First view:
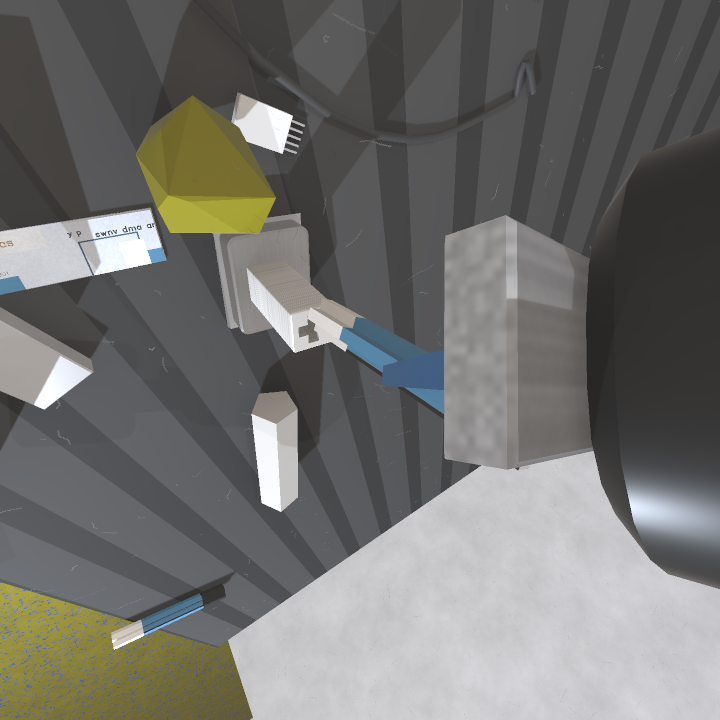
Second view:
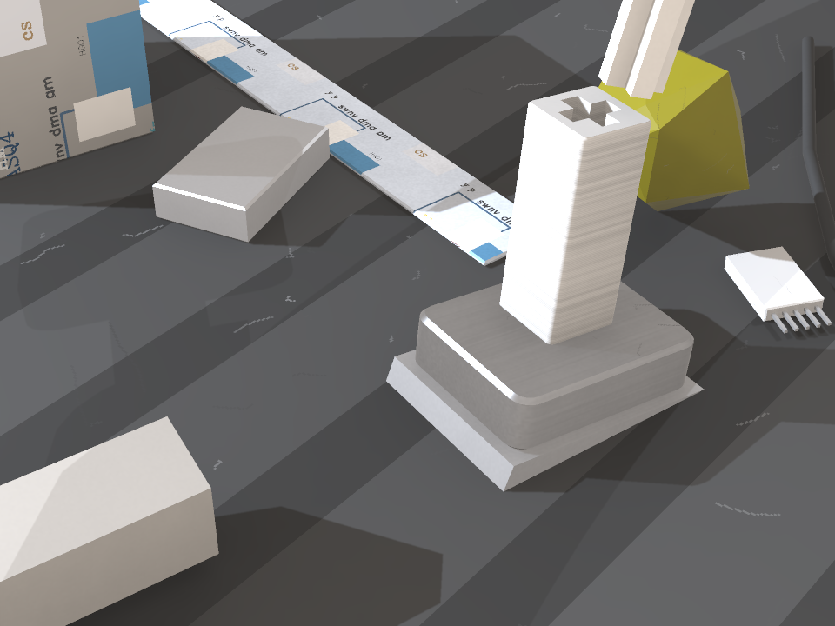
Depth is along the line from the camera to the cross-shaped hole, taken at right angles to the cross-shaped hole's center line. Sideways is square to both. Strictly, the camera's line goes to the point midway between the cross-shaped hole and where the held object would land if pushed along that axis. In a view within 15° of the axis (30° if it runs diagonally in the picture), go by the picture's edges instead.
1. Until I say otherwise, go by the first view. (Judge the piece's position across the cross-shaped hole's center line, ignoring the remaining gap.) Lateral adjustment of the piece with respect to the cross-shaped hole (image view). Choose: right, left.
Left
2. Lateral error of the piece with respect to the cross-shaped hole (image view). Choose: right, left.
Right
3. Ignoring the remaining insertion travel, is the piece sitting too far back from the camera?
No.
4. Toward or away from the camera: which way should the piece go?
Away from the camera
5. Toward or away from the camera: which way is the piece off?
Toward the camera
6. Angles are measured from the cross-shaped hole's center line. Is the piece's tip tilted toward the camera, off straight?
No.
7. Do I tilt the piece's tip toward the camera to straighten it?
Yes.
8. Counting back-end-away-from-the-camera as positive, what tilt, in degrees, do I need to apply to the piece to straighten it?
5 degrees
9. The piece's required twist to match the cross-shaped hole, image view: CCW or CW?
CCW
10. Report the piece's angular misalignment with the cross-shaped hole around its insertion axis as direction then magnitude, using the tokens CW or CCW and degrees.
CW 23
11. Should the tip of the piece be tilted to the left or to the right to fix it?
The tip should be tilted to the right.
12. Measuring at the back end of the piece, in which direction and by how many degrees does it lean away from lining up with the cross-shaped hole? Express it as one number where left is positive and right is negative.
-7°
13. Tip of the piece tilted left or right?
Left
